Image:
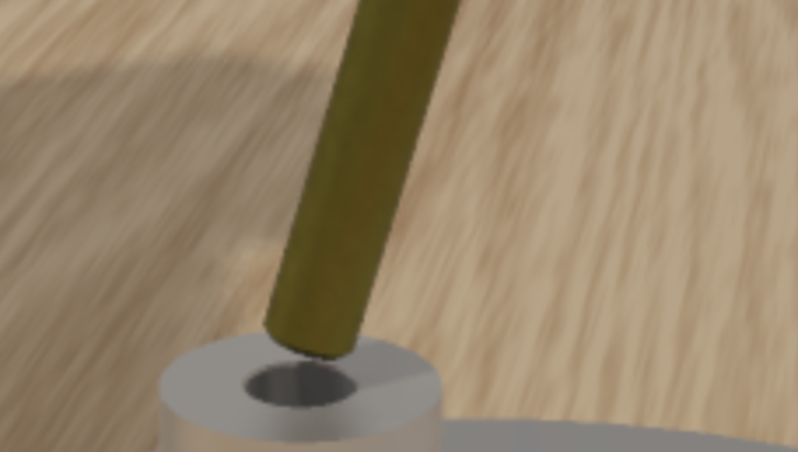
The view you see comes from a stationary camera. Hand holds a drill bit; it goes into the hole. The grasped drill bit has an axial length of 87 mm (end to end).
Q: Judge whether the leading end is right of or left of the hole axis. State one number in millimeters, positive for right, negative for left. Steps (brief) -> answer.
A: Leading end at [306, 344], hole at [300, 383]
Gap along the axis ≈ 2.8 mm
Pushed straight in, it lands at [306, 383]
Its miss has a component of 5.7 px right
Scale that way ≈ 14.68 px/mm
Offset = 5.7 / 14.68 = 0.4 mm
So: 0.4

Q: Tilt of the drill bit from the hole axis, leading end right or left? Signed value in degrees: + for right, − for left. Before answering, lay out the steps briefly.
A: Leading end at [306, 344]
20 mm back along its center line: [389, 68]
If it were straight, that would be at [305, 63]
The difference has a component of 84.4 px right
At about 15.2 px/mm, that's 84.4 / 15.2 = 5.6 mm
Its back end leans asin(5.6 / 20) = 16° that way, so its leading end points left
So: -16

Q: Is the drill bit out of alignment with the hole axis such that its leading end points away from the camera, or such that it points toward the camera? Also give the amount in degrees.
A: Toward, 5°
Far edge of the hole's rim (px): [300, 362]
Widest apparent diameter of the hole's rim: 110 px
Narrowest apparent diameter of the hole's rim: 44 px
